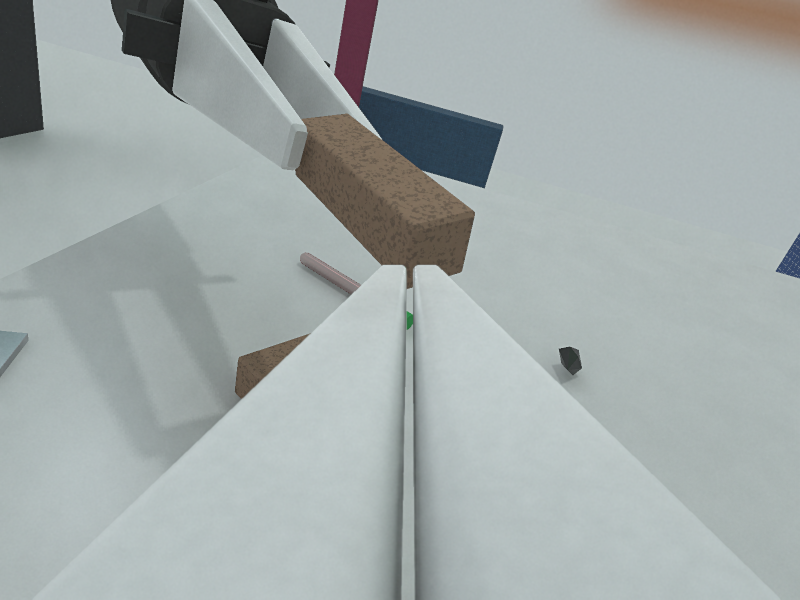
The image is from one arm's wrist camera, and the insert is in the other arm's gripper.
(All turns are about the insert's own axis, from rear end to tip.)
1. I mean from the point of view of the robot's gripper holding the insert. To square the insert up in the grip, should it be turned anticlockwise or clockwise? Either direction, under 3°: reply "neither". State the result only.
Anticlockwise

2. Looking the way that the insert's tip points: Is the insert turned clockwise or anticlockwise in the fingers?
Clockwise
